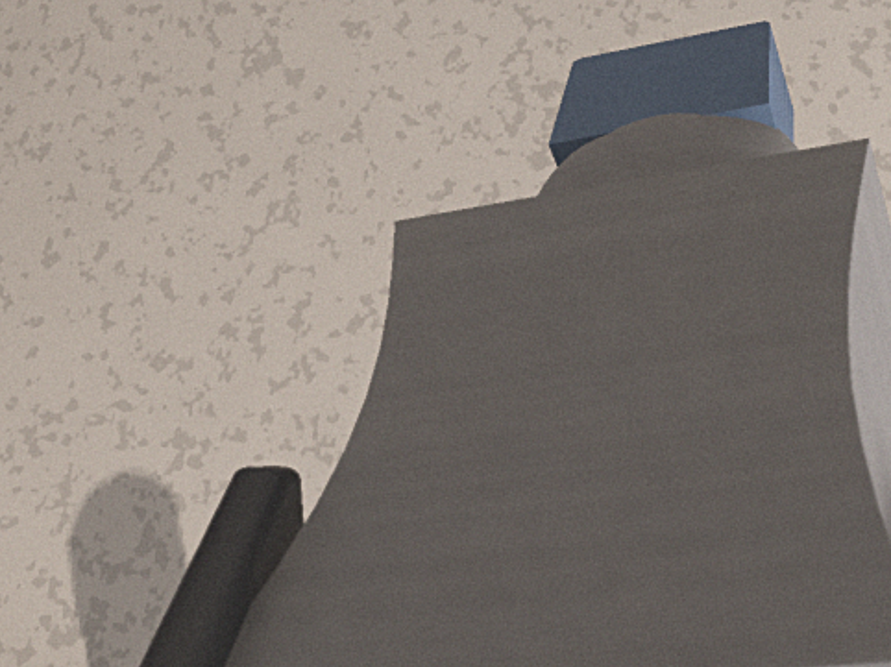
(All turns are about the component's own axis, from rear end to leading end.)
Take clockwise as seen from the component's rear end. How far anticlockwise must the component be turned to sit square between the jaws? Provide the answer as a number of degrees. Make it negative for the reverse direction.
-20
